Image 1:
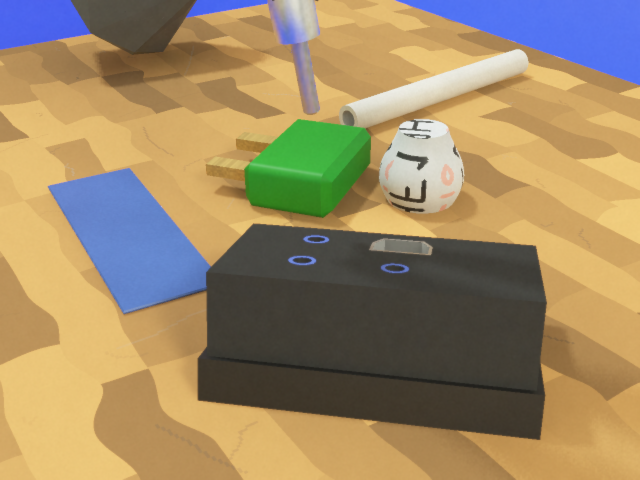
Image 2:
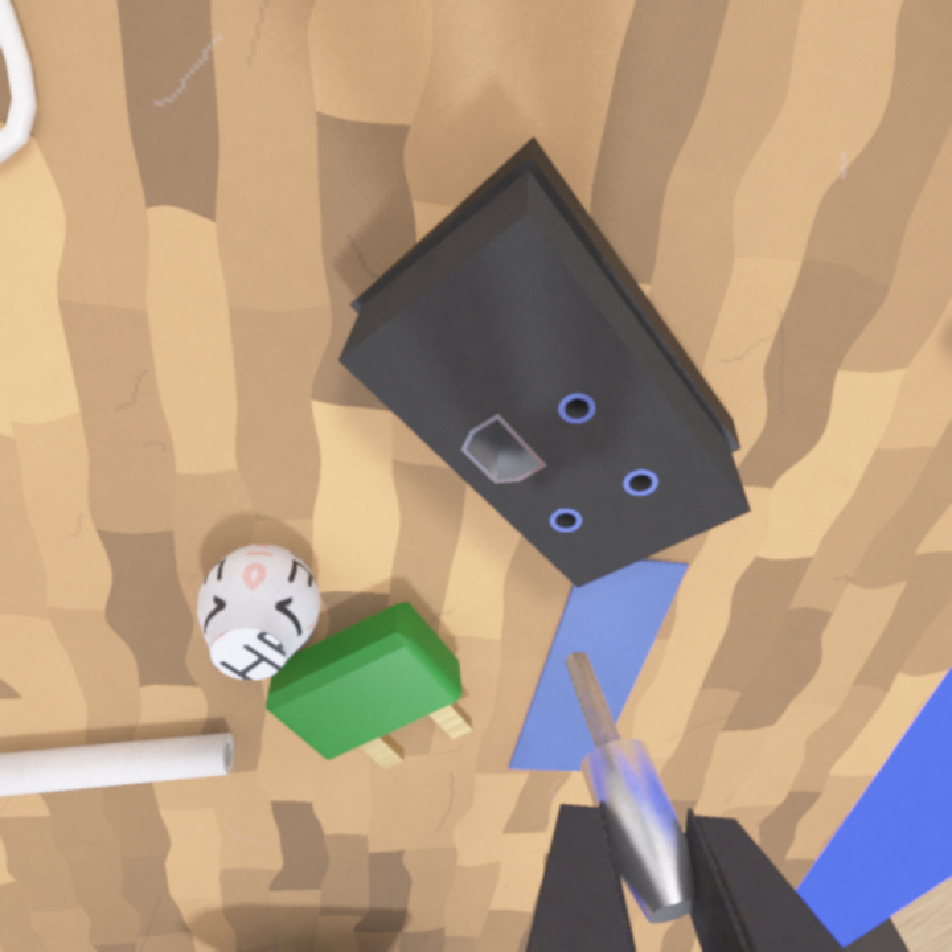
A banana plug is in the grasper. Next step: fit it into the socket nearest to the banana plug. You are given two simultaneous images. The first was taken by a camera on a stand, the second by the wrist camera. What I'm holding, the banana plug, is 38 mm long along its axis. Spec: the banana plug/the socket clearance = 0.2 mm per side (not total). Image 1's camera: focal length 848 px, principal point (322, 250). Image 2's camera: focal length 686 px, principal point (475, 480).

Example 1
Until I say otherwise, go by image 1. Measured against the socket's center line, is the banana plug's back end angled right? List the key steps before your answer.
Leading end at (312, 112)
20 mm back along its center line: (296, 28)
If it were straight, that would be at (314, 24)
The difference has a component of 18.0 px left
At about 4.47 px/mm, that's 18.0 / 4.47 = 4.0 mm
Its back end leans asin(4.0 / 20) = 12° that way, so its leading end points right
Answer: No
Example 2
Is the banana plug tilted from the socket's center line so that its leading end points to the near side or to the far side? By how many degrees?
Far side, 11 degrees
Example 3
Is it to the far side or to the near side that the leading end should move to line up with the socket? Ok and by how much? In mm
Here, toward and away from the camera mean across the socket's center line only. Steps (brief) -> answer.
Image 1: leading end at (312, 112), socket at (316, 239)
Image 2: leading end at (575, 656), socket at (565, 520)
Let g be the gap along the axis, d the offset away from image 1's camera, and s the offset to the right in image 1
s ≈ -1.8 mm
In image 1 it looks 29.5 mm out along the axis: 0.96 g + 0.29 d = 29.5
In image 2 it looks 0.8 mm across the axis (right is positive): -0.72 d - 0.69 s = 0.8
Solving: g = 30.5 mm, d = 0.6 mm
Answer: Near side, 0.6 mm
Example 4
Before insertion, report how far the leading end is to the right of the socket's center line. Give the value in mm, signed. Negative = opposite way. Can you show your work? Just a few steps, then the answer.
Leading end at (312, 112), socket at (316, 239)
Gap along the axis ≈ 30.6 mm
Pushed straight in, it lands at (309, 238)
Its miss has a component of 7.2 px left
Scale that way ≈ 4.1 px/mm
Offset = 7.2 / 4.1 = 1.8 mm
Answer: -1.8
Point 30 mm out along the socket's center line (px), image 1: (319, 116)
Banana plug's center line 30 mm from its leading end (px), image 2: (646, 842)
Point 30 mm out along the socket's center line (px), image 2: (570, 647)
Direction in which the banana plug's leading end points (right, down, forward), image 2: [-0.20, -0.63, 0.75]
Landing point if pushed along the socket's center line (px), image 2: (570, 526)
